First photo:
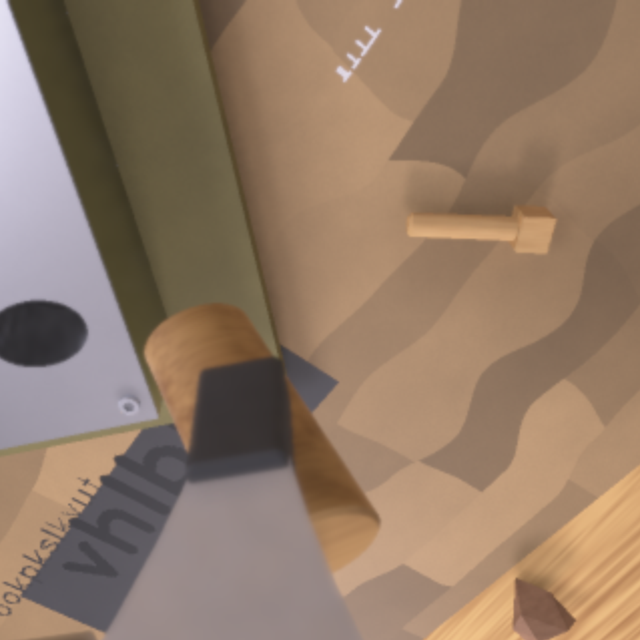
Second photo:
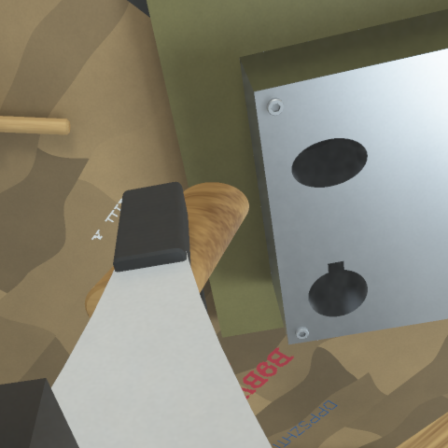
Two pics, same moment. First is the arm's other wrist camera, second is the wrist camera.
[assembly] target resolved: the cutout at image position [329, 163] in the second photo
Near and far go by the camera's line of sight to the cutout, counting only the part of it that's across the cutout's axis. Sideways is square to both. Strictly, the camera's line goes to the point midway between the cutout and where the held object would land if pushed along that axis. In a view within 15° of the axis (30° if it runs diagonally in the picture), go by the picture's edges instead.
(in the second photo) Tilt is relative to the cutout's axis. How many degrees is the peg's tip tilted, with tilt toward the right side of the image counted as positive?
16°

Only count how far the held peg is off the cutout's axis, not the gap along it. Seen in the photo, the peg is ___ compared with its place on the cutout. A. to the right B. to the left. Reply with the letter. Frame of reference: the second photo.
B

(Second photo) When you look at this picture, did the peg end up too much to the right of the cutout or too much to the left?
left

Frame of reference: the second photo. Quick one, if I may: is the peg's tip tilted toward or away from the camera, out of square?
Away

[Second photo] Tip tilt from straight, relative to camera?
13° away from the camera.

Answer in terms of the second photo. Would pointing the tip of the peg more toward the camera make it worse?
No
